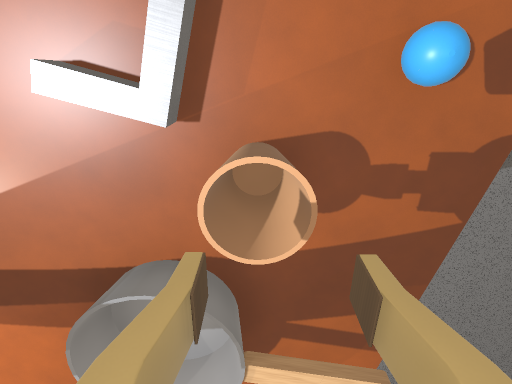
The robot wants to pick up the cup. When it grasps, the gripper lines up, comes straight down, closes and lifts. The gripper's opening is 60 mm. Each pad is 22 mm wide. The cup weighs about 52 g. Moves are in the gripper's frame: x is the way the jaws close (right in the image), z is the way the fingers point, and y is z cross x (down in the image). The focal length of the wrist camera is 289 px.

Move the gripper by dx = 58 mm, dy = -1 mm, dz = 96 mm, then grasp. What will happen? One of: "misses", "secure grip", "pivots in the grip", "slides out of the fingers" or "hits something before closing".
hits something before closing

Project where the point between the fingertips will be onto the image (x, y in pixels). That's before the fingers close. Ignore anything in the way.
(351, 189)

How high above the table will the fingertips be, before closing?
38 mm

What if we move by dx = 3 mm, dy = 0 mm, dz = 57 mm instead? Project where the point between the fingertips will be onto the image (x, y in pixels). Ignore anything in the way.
(277, 213)

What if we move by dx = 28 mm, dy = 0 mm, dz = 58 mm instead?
(320, 213)

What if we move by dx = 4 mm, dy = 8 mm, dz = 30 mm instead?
(283, 252)
